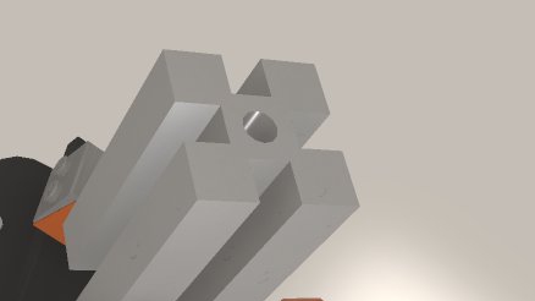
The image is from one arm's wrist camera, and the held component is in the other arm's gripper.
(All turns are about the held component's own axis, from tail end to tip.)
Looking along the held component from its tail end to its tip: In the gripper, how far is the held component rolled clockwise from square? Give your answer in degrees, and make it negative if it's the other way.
24
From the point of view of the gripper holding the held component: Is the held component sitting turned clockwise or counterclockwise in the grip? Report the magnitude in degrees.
clockwise, 24°
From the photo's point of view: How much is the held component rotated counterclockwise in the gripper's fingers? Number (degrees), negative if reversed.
24
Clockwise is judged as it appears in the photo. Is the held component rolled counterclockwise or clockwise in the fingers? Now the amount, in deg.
counterclockwise, 24°
